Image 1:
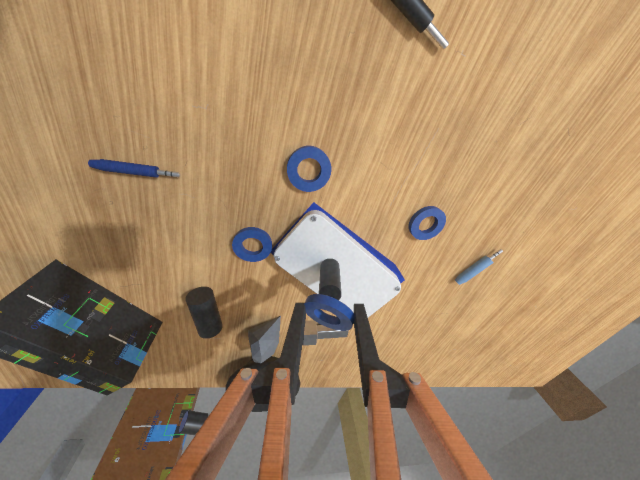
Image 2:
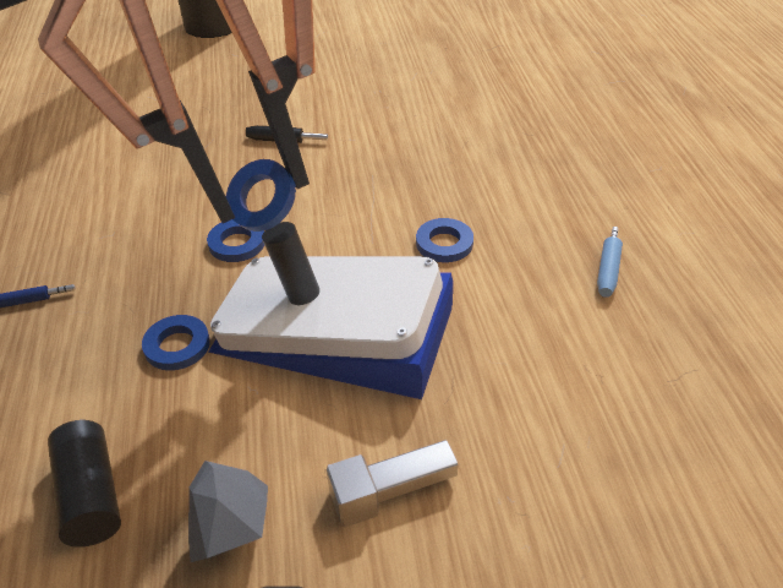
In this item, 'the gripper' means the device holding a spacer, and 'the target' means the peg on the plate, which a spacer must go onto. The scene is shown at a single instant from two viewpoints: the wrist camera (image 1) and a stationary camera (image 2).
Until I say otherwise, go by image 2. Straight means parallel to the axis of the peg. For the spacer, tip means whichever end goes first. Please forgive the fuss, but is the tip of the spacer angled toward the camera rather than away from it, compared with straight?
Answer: No

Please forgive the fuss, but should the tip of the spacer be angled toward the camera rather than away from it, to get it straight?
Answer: Yes

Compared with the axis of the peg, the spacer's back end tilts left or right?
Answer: left

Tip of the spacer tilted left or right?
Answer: Right

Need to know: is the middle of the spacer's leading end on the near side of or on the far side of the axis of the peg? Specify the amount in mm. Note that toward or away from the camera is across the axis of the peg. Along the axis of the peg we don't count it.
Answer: 2.7 mm to the far side
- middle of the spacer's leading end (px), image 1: (330, 308)
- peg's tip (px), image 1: (330, 294)
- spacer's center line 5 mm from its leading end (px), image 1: (327, 316)
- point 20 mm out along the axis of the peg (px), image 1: (330, 314)
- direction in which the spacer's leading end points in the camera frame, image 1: [0.38, -0.70, 0.61]
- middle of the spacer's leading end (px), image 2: (263, 197)
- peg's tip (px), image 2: (278, 232)
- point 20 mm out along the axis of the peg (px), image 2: (263, 196)
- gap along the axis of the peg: 18.1 mm
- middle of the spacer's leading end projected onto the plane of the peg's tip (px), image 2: (277, 229)
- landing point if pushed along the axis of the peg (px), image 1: (330, 291)
